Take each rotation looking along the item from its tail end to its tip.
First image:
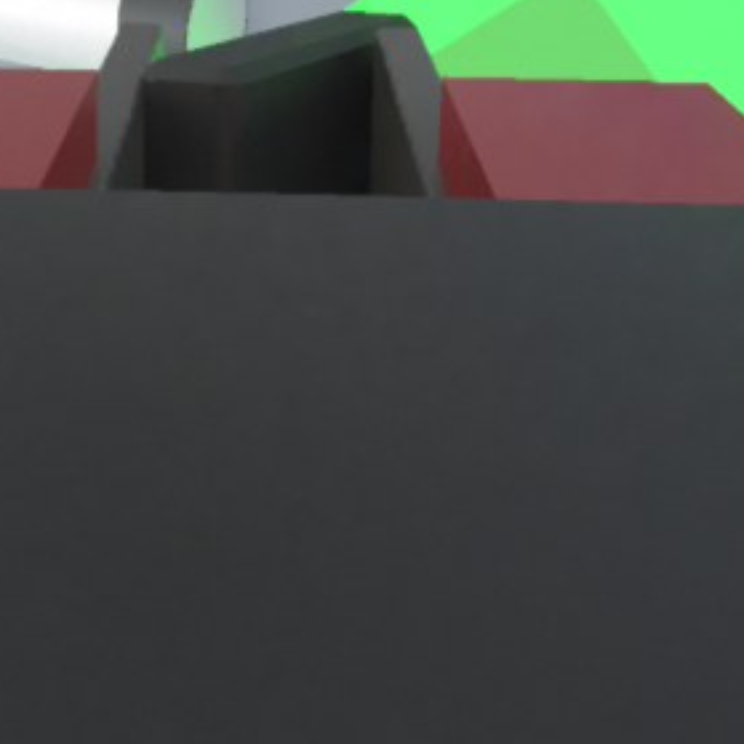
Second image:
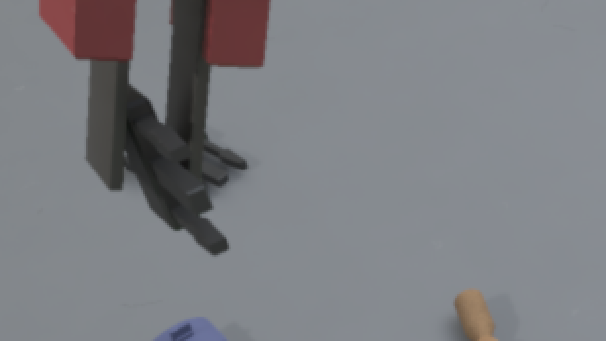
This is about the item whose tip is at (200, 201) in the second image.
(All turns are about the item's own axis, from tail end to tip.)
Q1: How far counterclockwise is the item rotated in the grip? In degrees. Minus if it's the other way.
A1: -25
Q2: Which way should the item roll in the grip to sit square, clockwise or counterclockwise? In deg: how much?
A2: Counterclockwise, 25°
